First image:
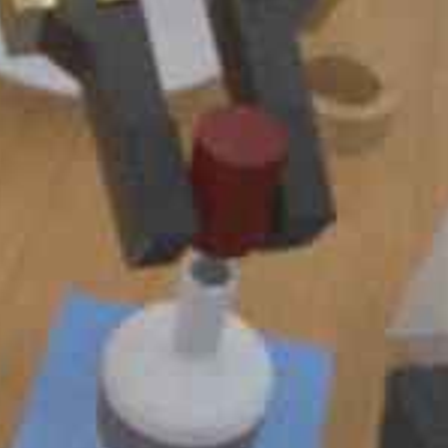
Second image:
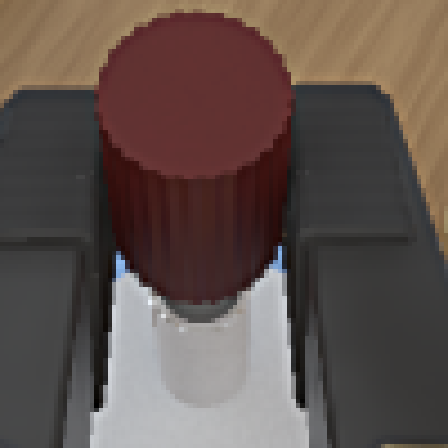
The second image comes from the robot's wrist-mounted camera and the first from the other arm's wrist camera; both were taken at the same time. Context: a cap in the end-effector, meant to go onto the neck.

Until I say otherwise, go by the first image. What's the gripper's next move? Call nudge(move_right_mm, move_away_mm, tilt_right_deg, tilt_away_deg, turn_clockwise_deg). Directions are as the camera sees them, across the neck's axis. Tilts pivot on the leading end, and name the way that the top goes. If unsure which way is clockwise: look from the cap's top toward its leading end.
nudge(-0.1, 0.4, 0, 0, 0)
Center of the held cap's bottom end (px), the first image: [221, 228]
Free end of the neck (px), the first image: [211, 271]
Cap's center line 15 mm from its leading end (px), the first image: [234, 168]
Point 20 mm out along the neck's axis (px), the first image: [228, 195]
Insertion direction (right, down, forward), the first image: [-0.05, 0.70, 0.71]
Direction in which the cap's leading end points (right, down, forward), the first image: [-0.05, 0.71, 0.71]
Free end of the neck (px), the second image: [200, 282]
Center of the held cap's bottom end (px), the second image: [198, 223]
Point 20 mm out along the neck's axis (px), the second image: [196, 184]
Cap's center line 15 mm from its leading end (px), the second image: [195, 141]
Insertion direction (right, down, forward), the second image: [0.03, 0.64, 0.77]
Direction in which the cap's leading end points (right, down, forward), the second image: [0.03, 0.64, 0.77]
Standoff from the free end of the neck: 12 mm
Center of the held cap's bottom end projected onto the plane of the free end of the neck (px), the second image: [200, 279]
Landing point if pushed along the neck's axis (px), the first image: [211, 272]
